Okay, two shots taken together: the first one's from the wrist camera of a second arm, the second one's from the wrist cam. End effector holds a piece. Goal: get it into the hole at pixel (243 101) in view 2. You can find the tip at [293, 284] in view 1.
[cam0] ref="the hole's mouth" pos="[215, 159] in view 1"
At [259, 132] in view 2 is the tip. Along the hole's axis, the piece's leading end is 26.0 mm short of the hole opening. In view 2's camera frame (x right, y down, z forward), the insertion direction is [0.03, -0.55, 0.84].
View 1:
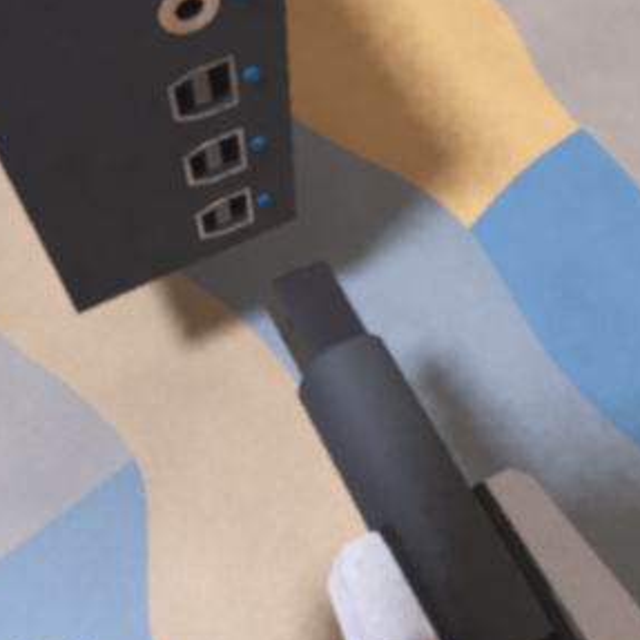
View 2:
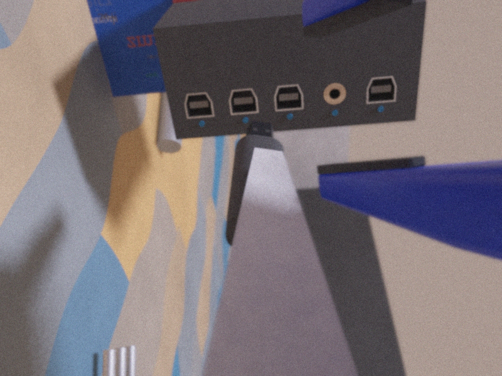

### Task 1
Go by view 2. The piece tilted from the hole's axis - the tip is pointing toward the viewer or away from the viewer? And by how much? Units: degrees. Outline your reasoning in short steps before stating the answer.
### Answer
If it were straight, the piece would be seen about 26° from end-on
It's seen about 26° from end-on
Its back end leans 26 - 26 = 0°
So: 0°
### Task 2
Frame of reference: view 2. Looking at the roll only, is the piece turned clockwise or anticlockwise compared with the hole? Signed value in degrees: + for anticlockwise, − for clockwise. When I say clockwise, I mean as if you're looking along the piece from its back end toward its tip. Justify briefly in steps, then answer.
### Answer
Across its tip, its midline runs from [246, 130] to [273, 134]
Matched to the hole, that would run from [246, 134] to [273, 131]
So it's rolled about 14° clockwise
So: -14
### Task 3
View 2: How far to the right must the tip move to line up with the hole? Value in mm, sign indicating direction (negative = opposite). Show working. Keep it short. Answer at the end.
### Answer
Tip at [259, 132], hole at [243, 101]
Gap along the axis ≈ 26.0 mm
Pushed straight in, it lands at [260, 99]
Its miss has a component of 17.4 px to the right
Scale that way ≈ 2.93 px/mm
Offset = 17.4 / 2.93 = 5.9 mm
So: -5.9
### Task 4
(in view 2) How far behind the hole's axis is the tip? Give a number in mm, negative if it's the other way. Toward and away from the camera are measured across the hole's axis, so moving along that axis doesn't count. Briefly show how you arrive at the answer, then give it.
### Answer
View 2: tip at [259, 132], hole at [243, 101]
View 1: tip at [293, 284], hole at [215, 159]
Let g be the gap along the axis, d the offset away from view 2's camera, and s the offset to the right in view 2
s ≈ 5.9 mm
In view 2 it looks 8.4 mm out along the axis: 0.38 g + 0.93 d - 0.04 s = 8.4
In view 1 it looks 18.4 mm out along the axis: 0.83 g + 0.2 d - 0.52 s = 18.4
Solving: g = 26.2 mm, d = -1.4 mm
So: -1.4
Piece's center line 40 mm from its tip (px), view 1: [460, 583]
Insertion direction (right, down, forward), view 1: [-0.46, -0.76, 0.47]
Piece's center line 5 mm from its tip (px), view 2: [259, 140]
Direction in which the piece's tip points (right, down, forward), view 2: [0.03, -0.55, 0.84]
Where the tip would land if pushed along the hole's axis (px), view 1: [209, 135]
